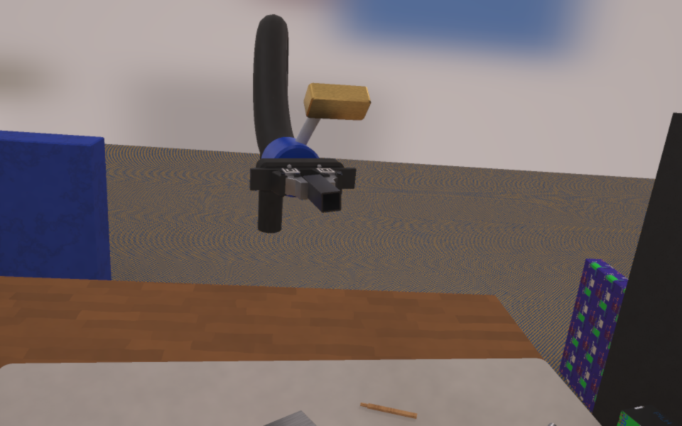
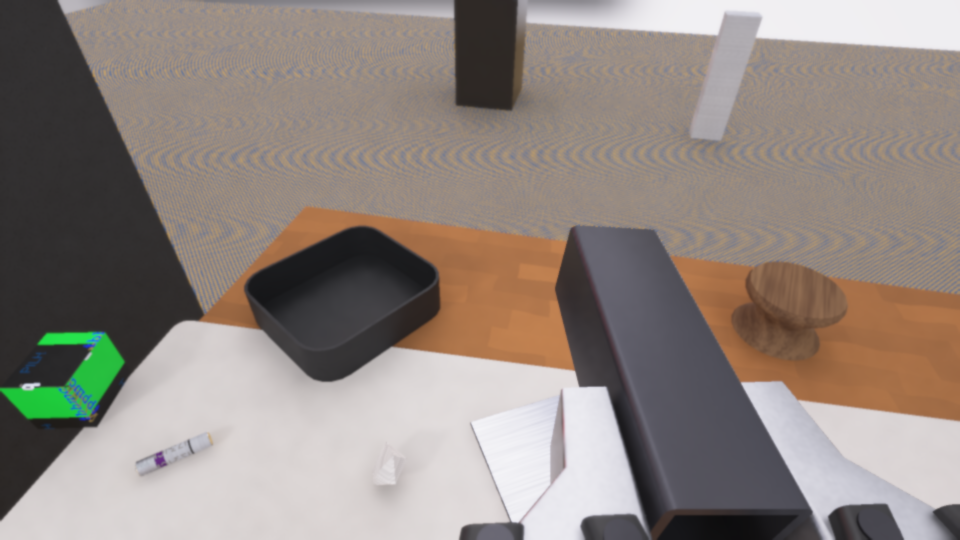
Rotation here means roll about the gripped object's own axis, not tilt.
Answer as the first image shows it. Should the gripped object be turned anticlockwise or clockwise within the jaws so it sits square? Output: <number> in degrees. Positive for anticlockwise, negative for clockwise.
-5
